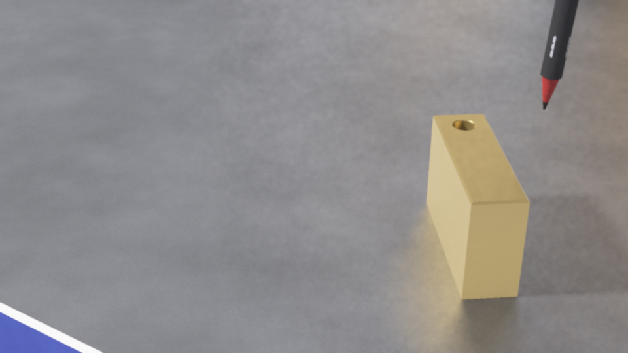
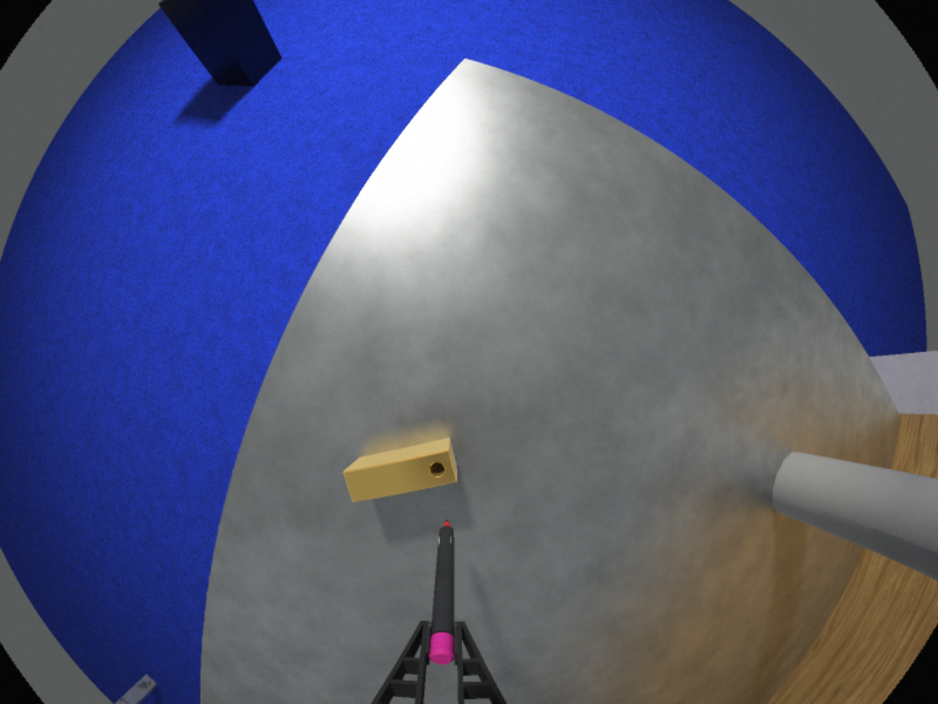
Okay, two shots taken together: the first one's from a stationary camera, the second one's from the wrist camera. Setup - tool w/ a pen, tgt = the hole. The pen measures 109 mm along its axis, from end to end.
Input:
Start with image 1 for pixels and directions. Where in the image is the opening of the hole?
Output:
[464, 125]
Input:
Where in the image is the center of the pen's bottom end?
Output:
[544, 109]
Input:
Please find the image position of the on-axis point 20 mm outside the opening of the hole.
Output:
[468, 79]
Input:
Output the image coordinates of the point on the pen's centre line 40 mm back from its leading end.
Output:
[563, 16]
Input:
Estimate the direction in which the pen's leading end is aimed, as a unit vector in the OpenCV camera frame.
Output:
[-0.08, 0.86, 0.51]
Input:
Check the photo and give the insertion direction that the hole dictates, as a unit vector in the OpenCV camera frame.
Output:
[-0.01, 0.87, 0.50]
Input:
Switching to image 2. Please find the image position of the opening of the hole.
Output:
[437, 469]
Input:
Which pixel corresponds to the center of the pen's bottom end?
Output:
[447, 520]
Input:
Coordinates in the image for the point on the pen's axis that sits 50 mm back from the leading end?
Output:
[445, 566]
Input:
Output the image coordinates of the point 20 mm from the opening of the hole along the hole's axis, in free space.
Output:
[435, 479]
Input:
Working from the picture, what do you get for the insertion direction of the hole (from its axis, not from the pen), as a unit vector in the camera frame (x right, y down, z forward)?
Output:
[-0.03, 0.06, 1.00]
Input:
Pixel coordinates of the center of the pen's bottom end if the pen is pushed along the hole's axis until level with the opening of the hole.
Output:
[447, 515]
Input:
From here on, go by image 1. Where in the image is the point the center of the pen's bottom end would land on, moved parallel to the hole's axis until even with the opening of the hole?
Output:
[542, 124]
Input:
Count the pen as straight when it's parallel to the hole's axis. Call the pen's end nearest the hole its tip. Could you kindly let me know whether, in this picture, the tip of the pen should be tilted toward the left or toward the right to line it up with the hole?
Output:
The tip should be tilted toward the right.
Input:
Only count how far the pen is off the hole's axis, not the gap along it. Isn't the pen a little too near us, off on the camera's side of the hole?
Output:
No
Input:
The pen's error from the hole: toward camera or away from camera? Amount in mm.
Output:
Away from camera, 8 mm.
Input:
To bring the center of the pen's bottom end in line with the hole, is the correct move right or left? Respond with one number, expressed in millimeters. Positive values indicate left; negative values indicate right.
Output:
31
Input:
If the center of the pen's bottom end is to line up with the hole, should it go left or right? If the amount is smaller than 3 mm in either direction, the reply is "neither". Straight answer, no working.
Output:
Left
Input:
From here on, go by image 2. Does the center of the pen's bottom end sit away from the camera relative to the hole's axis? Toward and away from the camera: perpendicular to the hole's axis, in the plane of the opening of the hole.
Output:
Yes
